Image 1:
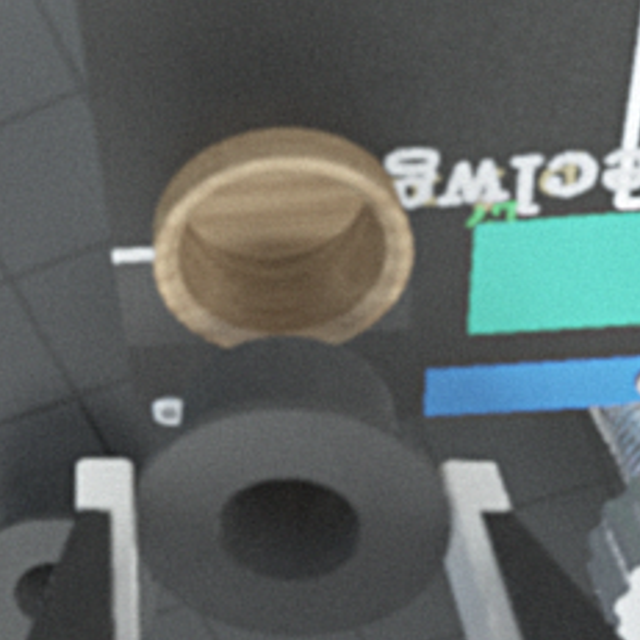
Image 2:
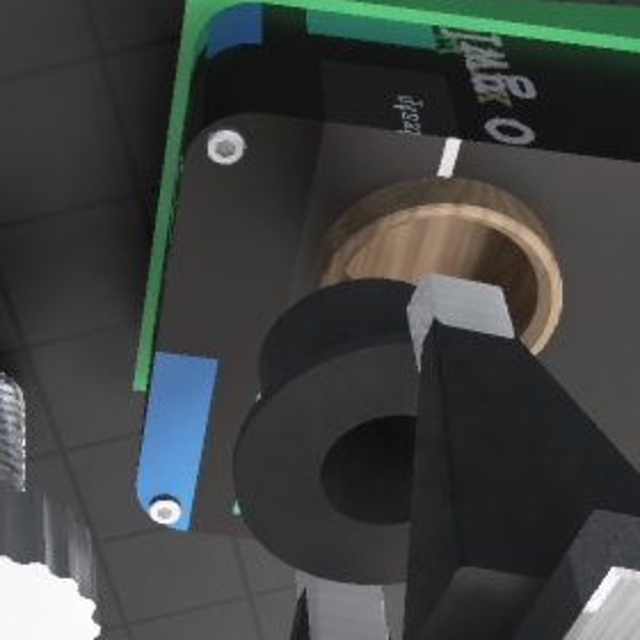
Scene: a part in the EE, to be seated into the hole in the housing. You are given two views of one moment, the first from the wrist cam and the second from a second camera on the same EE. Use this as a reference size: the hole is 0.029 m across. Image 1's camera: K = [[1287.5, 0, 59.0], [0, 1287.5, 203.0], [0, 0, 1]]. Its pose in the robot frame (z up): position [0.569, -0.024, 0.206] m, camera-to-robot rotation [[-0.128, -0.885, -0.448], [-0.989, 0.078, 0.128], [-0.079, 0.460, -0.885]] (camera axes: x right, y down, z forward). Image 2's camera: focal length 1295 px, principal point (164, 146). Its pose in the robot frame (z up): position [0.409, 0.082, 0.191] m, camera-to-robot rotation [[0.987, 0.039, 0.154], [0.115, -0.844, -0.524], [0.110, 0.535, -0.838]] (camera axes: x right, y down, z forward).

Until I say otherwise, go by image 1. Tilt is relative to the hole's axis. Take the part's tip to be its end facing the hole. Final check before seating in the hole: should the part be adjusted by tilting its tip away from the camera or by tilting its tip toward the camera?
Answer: It should be adjusted by tilting its tip 6° toward the camera.

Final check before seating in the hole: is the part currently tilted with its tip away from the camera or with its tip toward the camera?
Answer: It is tilted with its tip 6° away from the camera.

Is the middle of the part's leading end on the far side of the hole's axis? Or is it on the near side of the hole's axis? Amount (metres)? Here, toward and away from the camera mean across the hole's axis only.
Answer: Far side, 0.0125 m

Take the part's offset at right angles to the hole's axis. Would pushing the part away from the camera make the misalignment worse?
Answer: Yes

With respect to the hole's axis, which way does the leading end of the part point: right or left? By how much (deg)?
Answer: Right, 3°

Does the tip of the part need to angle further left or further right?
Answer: Further left

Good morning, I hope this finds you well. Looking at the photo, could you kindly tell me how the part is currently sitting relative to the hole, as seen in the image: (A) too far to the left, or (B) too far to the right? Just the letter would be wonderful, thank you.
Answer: A

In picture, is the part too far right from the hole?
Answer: No

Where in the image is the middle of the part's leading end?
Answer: (285, 418)

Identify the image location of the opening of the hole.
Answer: (282, 264)

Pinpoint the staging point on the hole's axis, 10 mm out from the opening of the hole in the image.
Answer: (288, 313)

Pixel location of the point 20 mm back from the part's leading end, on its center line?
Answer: (288, 529)

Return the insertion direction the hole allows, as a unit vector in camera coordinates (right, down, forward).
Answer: [0.06, -0.60, 0.80]

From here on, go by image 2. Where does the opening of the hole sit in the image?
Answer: (438, 306)

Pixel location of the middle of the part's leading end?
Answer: (362, 365)

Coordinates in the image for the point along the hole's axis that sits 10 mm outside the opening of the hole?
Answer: (447, 351)

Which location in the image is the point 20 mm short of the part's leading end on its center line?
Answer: (391, 470)

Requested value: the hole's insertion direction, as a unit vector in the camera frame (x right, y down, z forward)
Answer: [0.06, -0.52, 0.85]

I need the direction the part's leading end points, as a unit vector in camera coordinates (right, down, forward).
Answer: [-0.04, -0.48, 0.88]

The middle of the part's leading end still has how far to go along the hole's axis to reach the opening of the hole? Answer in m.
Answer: 0.0169 m

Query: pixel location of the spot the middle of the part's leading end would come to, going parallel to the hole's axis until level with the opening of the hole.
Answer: (354, 287)

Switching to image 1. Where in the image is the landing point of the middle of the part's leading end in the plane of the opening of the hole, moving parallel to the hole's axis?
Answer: (275, 332)
